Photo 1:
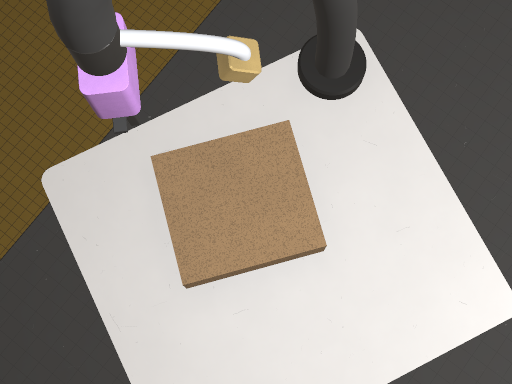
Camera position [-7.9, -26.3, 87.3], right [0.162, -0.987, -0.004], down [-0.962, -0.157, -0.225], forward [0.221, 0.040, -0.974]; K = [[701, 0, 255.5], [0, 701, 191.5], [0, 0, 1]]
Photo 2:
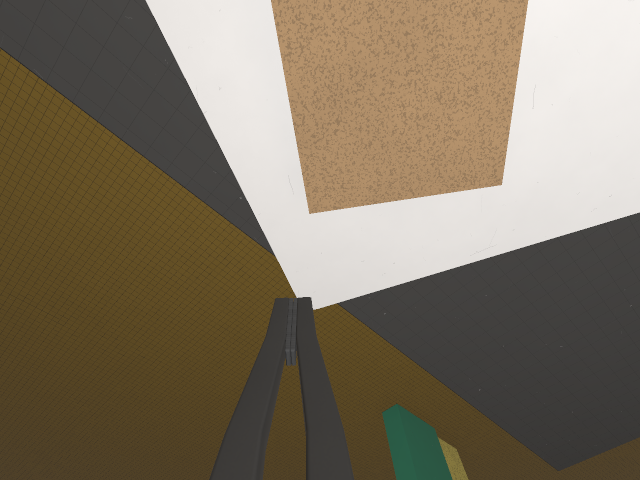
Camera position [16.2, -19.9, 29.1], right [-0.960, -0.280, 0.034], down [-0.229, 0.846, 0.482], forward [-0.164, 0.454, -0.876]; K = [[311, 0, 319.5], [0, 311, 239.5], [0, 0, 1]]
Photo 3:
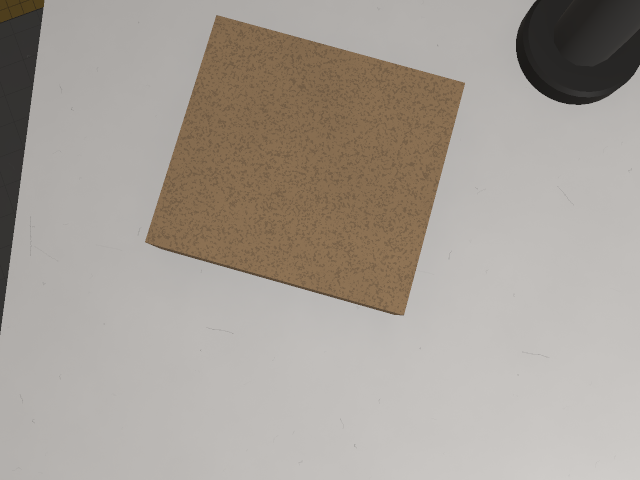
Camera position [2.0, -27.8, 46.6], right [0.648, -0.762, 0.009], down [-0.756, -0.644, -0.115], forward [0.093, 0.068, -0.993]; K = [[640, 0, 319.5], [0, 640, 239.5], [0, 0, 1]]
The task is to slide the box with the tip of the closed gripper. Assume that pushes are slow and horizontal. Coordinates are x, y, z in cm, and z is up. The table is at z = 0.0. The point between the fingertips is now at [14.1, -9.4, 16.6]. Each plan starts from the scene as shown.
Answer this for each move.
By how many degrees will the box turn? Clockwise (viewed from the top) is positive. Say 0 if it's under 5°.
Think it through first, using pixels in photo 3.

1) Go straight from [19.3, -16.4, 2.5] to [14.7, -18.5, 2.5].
Center of mass: [308, 168]
Path: [349, 27] to [330, 92]
The line of the push goes through the center of mass.
That leaves almost no lever to turn it.
Answer: 0

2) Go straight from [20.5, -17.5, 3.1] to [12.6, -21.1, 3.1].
Center of mass: [308, 168]
Path: [372, 21] to [340, 135]
Looking along the push, its line passes 1.6 cm left of the center of mass.
Pushing on the left turns it clockwise.
Answer: 9
